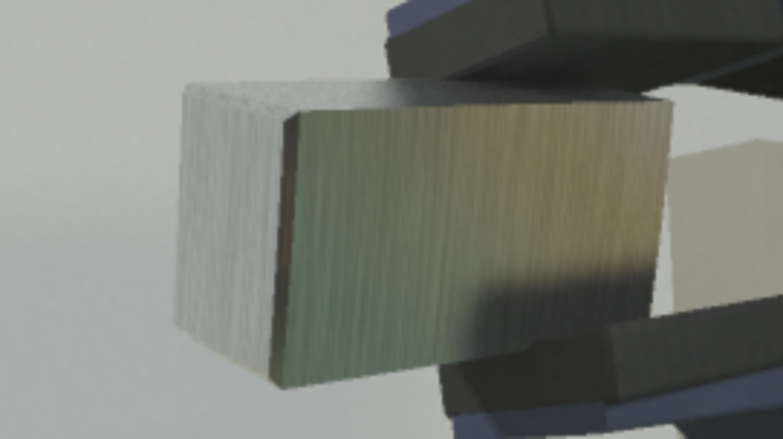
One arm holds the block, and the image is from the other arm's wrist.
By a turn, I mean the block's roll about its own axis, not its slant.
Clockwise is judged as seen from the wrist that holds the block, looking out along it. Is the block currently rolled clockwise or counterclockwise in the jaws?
Counterclockwise
